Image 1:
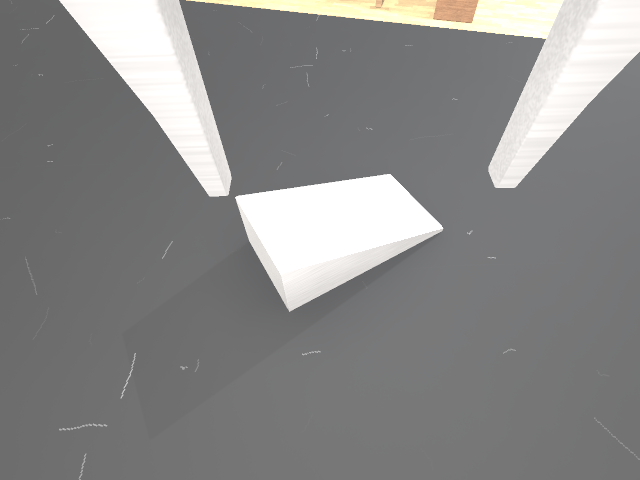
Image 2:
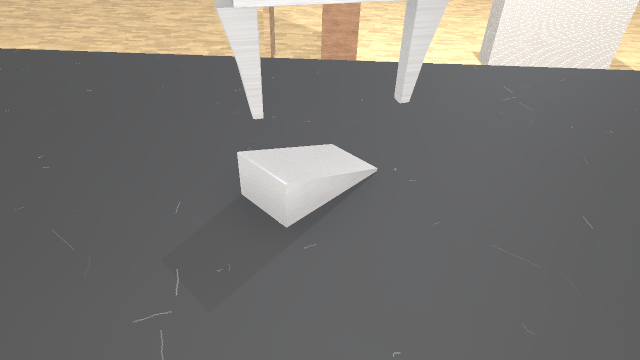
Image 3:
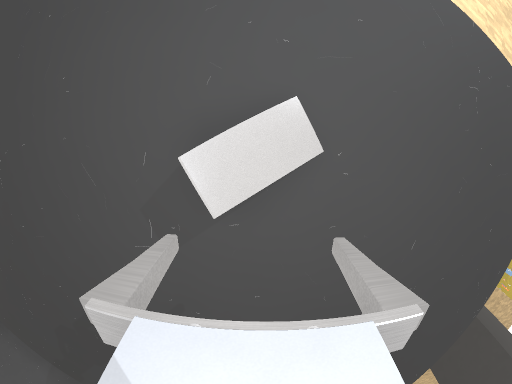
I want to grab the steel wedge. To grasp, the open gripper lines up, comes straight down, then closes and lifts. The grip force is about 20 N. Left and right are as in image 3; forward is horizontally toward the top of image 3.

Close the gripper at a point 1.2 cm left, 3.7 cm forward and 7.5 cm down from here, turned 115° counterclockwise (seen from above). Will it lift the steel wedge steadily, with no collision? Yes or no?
Yes
